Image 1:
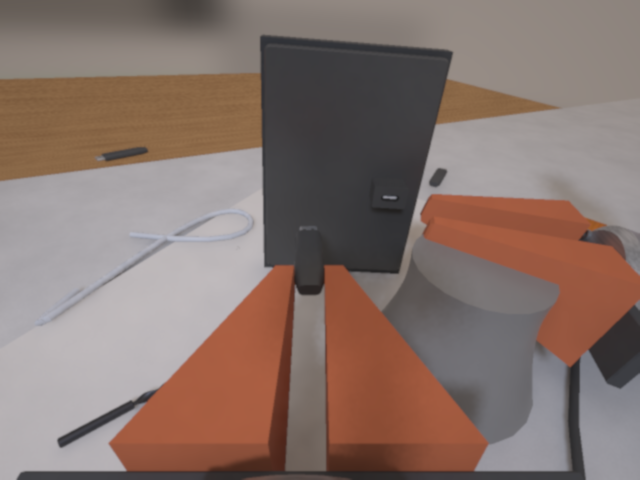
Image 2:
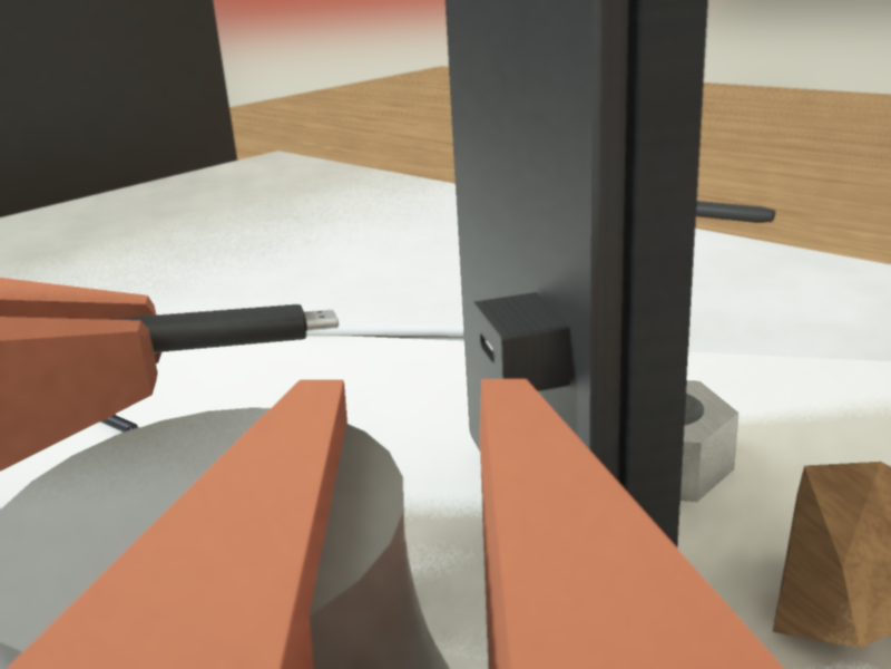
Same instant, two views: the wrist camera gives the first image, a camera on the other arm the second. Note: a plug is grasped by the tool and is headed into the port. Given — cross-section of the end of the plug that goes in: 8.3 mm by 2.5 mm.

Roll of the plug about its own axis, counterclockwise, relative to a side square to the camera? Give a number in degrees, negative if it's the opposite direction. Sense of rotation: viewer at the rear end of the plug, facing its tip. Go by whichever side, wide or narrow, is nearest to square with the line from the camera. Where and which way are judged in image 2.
-18.1
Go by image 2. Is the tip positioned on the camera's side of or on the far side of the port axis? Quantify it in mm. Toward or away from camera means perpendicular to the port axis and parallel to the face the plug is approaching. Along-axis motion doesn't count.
Far side, 40.7 mm
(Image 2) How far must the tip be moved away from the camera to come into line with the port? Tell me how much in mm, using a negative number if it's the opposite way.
-40.7
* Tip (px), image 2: [336, 318]
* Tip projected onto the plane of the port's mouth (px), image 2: [434, 303]
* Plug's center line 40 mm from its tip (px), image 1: [309, 277]
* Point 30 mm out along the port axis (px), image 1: [401, 229]
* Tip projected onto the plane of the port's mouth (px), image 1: [309, 206]
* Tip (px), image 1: [308, 228]
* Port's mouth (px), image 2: [487, 348]
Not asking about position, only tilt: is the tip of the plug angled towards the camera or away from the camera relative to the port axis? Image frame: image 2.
Away
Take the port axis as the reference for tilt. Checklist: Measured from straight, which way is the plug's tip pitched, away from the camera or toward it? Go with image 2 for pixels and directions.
The tip is pitched 3.2° away from the camera.
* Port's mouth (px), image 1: [390, 198]
